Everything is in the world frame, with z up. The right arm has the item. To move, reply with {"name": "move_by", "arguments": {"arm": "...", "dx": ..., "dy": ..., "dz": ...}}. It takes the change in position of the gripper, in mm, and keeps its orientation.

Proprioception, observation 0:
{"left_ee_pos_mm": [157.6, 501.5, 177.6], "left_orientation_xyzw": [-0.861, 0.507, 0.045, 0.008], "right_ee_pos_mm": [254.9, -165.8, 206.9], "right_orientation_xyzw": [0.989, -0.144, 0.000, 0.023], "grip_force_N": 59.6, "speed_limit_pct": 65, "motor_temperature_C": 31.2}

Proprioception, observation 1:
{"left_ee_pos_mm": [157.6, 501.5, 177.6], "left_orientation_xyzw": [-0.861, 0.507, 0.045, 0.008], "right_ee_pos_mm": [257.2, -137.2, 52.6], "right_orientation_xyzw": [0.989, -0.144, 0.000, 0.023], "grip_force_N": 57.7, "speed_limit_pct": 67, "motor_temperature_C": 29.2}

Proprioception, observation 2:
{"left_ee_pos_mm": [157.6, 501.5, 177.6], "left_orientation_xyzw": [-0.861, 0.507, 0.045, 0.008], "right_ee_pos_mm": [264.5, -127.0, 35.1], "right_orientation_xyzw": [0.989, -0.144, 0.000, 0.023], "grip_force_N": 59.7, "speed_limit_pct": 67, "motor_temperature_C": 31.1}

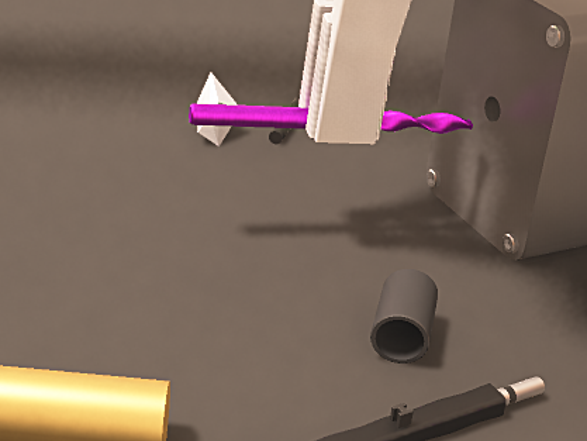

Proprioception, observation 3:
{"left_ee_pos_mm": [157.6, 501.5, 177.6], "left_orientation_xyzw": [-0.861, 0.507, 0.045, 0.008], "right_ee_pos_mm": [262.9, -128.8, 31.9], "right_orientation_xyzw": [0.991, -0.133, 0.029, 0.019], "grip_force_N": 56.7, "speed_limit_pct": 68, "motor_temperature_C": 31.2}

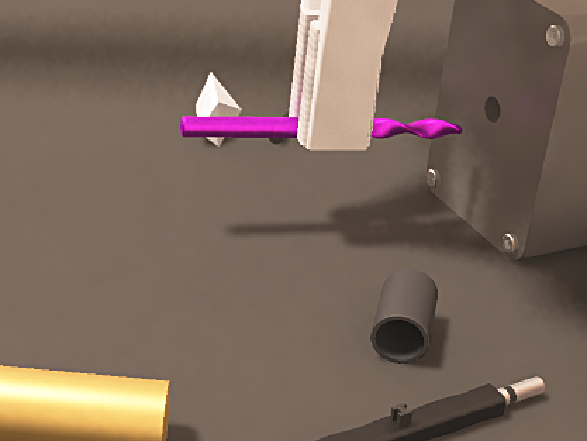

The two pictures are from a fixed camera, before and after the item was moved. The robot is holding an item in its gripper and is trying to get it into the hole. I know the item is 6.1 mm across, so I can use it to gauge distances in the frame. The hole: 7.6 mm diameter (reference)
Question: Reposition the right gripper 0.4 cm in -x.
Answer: {"name": "move_by", "arguments": {"arm": "right", "dx": -4.0, "dy": 0.0, "dz": 0.0}}
